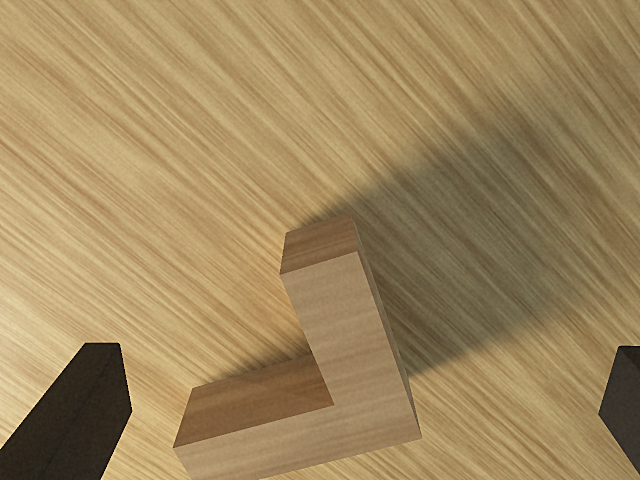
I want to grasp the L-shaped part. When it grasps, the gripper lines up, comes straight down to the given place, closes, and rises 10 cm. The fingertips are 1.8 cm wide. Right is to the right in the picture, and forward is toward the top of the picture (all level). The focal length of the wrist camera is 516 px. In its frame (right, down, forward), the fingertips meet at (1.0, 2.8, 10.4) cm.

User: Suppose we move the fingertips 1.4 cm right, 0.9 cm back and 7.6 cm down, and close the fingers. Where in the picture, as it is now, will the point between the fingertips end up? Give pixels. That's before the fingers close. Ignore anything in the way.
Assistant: (389, 256)

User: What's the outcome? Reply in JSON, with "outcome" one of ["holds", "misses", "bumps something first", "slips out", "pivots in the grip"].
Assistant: {"outcome": "holds"}
